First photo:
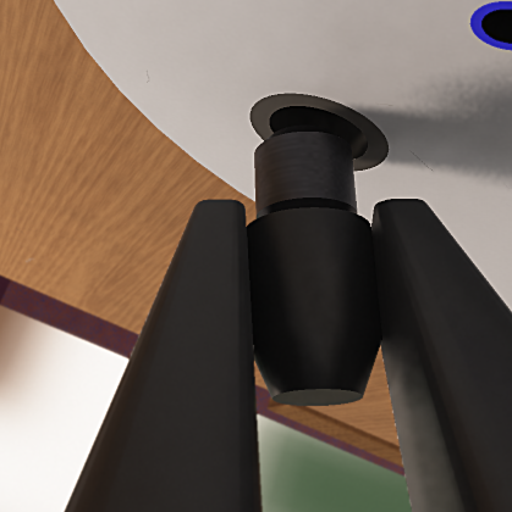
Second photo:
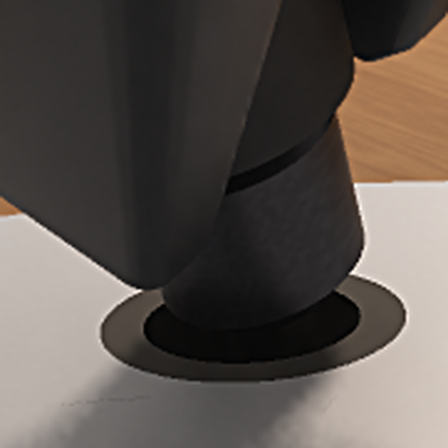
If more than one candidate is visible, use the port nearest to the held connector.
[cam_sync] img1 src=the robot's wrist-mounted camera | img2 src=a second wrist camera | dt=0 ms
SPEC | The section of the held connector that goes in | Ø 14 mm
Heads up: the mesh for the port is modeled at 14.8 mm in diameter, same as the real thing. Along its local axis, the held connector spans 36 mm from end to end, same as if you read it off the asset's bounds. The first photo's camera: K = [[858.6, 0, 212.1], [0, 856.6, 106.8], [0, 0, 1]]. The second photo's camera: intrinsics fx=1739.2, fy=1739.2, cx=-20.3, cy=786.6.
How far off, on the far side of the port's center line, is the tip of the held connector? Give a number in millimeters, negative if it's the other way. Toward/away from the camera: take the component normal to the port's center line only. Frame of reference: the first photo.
0
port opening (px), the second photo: [250, 321]
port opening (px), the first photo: [317, 134]
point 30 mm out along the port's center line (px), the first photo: [256, 328]
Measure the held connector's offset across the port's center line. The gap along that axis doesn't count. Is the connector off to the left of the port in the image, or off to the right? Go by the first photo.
It's off to the left.
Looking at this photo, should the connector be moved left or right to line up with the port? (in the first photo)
It should be moved right.
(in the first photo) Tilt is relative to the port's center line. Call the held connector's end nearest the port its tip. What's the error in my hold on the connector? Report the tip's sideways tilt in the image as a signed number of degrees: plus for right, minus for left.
-19°
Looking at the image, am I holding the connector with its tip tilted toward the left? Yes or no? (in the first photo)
Yes
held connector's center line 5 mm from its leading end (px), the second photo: [251, 225]
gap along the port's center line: 2 mm
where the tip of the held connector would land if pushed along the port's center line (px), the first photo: [305, 130]
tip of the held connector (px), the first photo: [301, 140]
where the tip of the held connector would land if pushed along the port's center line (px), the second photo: [269, 311]
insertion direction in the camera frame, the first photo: [0.32, -0.82, 0.47]
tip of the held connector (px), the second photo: [268, 287]
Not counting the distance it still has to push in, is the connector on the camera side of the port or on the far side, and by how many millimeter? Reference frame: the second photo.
On the far side, 1 mm.
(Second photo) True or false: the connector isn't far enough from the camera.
False
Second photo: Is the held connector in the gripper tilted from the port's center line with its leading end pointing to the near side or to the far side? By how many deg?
far side, 14 degrees
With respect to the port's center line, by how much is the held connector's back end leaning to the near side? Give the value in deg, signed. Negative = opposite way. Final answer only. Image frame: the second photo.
14
